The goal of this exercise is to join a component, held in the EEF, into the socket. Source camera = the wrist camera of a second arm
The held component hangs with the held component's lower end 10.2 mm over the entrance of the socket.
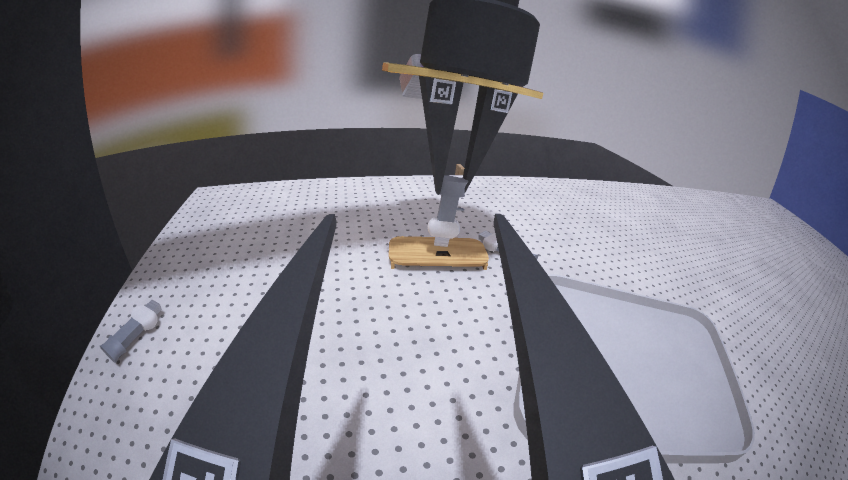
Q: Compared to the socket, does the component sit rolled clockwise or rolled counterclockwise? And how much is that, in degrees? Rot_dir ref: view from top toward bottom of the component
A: Unclear from this view: somewhere between 7° clockwise and 24° counterclockwise. I'd look again from closer, or from another side.
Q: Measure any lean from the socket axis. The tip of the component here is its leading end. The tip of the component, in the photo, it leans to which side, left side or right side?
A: left
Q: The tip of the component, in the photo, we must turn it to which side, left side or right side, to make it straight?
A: right
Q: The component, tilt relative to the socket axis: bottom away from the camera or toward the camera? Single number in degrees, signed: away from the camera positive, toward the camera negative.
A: -2
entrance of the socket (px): [442, 253]
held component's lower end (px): [440, 244]
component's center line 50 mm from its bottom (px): [451, 191]
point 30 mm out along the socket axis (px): [446, 224]
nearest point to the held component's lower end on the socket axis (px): [444, 243]
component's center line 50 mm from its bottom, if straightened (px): [446, 191]
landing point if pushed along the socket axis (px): [439, 254]
